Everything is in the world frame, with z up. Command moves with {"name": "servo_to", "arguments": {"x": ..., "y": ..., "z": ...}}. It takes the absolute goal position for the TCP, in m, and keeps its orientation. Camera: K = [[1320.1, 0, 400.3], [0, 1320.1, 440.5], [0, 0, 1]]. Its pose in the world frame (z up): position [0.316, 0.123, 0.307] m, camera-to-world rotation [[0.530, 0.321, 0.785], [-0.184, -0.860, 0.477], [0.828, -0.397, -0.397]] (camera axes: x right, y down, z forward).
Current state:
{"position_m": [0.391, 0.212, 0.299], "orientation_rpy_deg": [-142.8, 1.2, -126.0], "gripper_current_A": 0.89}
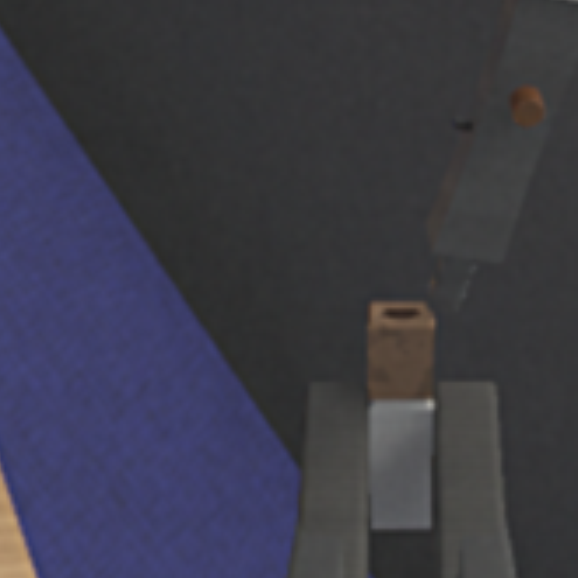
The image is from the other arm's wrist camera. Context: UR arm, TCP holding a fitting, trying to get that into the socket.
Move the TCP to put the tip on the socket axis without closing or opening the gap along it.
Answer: {"name": "servo_to", "arguments": {"x": 0.389, "y": 0.213, "z": 0.295}}
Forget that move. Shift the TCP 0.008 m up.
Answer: {"name": "servo_to", "arguments": {"x": 0.391, "y": 0.212, "z": 0.307}}
